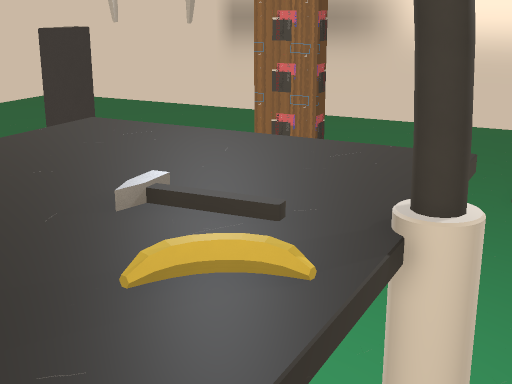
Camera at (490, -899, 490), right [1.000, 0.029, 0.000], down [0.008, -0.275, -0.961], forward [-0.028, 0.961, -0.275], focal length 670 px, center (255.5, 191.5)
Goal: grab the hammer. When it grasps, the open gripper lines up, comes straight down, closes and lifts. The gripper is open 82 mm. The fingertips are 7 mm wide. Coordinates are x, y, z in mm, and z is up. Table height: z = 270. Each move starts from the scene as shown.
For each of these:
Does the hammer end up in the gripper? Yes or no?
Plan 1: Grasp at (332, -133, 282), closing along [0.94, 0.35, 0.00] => No
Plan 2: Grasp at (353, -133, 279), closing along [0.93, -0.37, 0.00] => Yes
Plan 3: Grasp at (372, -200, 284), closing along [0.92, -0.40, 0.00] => No
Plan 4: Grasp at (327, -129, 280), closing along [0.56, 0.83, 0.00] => No
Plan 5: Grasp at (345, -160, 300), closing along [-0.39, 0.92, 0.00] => No
